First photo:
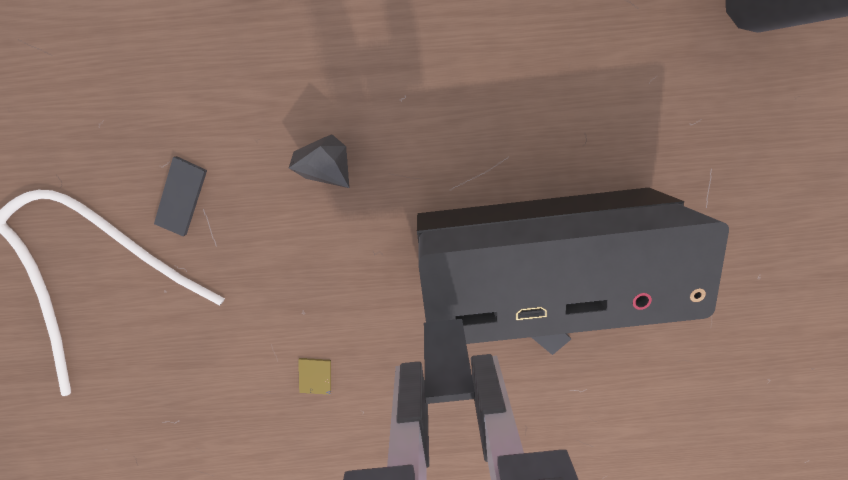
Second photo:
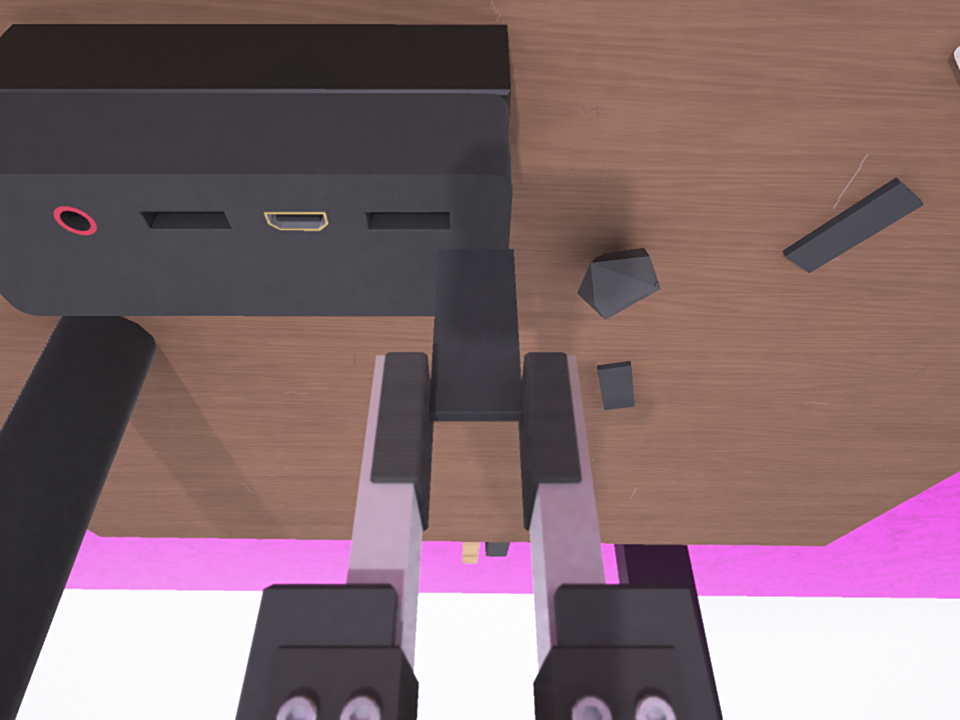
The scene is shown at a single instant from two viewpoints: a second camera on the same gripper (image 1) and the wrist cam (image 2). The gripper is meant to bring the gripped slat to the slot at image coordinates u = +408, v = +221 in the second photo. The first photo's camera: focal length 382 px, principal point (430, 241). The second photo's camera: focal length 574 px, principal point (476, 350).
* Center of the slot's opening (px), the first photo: (476, 319)
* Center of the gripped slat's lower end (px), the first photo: (443, 323)
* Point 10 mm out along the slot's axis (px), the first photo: (479, 330)
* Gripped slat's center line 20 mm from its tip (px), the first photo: (445, 349)
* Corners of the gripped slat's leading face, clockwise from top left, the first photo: (423, 322), (461, 318), (462, 324), (424, 328)
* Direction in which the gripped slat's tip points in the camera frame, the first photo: [-0.03, -0.39, 0.92]
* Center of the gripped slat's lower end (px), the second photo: (476, 254)
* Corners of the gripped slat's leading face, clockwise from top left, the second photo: (438, 248), (513, 248), (513, 259), (439, 259)
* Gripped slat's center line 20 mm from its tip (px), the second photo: (476, 312)
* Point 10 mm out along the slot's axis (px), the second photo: (405, 249)
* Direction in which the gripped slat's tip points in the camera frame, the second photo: [0.00, -0.79, 0.61]
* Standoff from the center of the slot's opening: 7 mm
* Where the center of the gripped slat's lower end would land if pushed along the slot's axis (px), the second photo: (476, 233)
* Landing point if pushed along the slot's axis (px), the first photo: (442, 315)
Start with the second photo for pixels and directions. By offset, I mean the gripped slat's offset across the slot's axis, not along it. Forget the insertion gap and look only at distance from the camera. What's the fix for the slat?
Move it toward the camera.
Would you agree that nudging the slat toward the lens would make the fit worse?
No
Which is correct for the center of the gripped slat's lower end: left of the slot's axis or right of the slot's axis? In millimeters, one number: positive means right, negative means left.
18
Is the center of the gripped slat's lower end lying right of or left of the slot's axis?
Right
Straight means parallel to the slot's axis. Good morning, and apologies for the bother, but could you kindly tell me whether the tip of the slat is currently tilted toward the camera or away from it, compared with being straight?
Away
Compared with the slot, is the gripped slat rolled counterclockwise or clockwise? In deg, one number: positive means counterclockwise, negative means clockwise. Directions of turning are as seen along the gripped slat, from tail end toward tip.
0
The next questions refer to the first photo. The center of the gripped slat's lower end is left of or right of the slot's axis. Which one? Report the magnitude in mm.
17 mm left
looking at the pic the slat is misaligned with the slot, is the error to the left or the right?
to the left
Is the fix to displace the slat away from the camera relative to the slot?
Yes
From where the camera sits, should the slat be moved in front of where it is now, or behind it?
behind
